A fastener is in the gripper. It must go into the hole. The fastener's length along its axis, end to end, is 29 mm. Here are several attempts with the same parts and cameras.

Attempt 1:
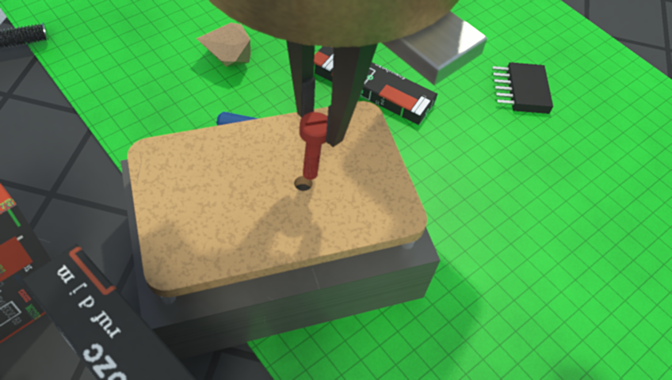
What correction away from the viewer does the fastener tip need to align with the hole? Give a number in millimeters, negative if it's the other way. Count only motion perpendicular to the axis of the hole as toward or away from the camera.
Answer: -2.2
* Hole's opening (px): (303, 183)
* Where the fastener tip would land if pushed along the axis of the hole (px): (309, 179)
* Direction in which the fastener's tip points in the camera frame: [-0.11, 0.58, 0.81]

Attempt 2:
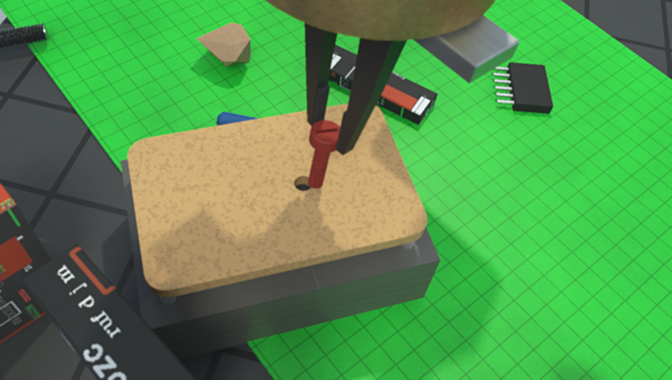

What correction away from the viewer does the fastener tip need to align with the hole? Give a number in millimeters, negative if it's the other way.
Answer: 0.7
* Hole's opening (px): (303, 183)
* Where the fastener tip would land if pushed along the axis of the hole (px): (315, 185)
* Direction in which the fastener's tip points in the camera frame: [-0.16, 0.61, 0.77]

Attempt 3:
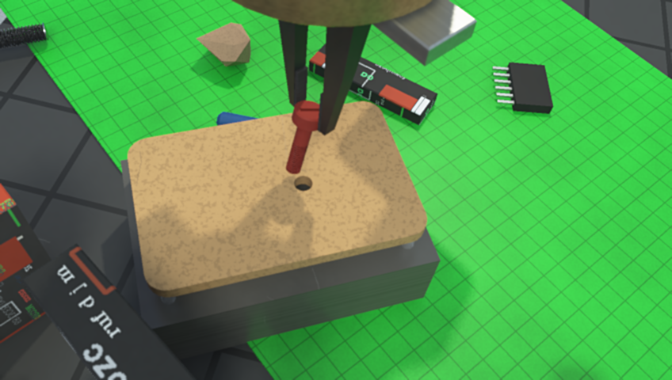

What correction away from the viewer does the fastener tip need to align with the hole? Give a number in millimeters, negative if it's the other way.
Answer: -3.0
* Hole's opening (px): (303, 183)
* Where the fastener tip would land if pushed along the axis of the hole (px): (292, 176)
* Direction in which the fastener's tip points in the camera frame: [-0.25, 0.69, 0.68]

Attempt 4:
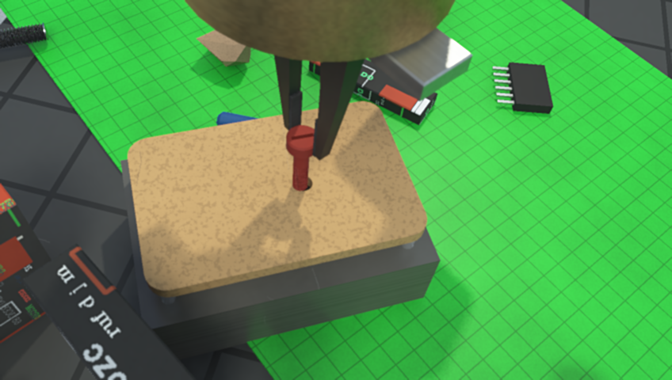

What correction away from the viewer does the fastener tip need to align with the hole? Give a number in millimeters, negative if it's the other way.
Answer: 1.0
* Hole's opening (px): (303, 183)
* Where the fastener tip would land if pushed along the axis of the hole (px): (299, 185)
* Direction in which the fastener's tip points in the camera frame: [-0.08, 0.57, 0.82]

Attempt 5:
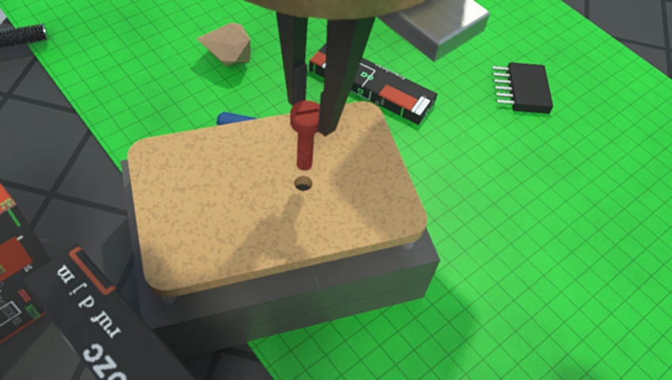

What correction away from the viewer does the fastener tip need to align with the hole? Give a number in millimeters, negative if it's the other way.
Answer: 0.0
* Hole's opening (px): (303, 183)
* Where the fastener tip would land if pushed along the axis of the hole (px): (303, 183)
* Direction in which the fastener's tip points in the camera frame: [-0.08, 0.56, 0.82]

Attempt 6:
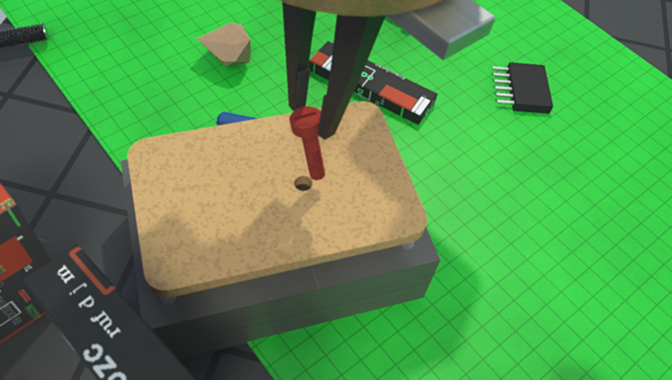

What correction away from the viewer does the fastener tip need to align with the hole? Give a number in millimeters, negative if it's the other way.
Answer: 0.7
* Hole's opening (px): (303, 183)
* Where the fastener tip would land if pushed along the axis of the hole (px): (316, 185)
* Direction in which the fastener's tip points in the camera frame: [0.12, 0.67, 0.73]
